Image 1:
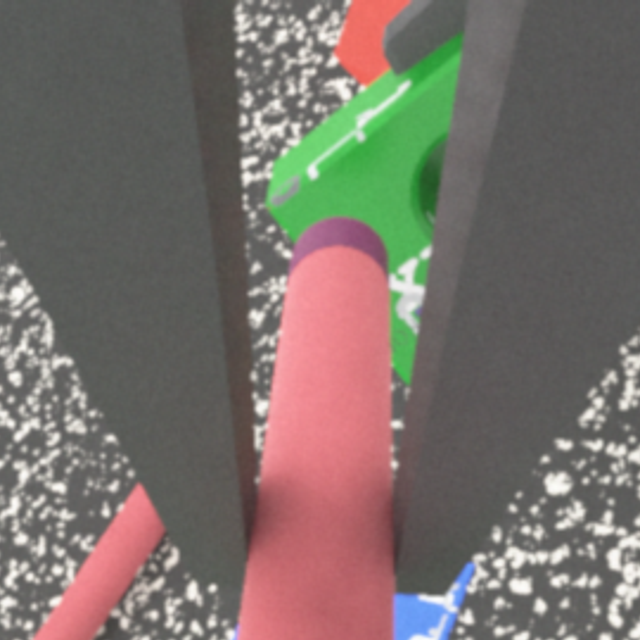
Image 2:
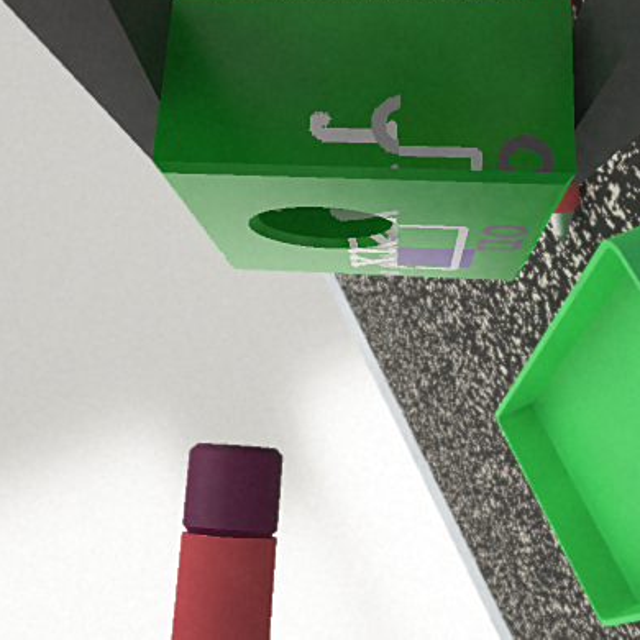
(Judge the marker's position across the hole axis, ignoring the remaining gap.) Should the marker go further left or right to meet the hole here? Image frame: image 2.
right
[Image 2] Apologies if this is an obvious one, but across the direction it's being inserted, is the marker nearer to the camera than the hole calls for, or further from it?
further
